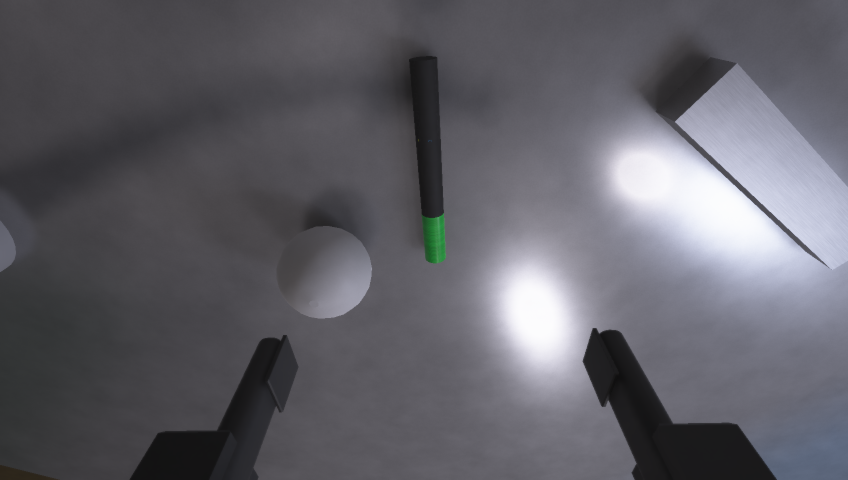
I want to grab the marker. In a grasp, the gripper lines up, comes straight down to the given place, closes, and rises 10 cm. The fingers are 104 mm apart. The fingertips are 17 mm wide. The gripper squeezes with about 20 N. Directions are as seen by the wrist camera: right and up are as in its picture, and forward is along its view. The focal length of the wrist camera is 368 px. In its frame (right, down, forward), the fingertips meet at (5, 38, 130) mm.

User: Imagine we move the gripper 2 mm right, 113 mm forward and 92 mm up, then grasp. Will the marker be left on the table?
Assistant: No.
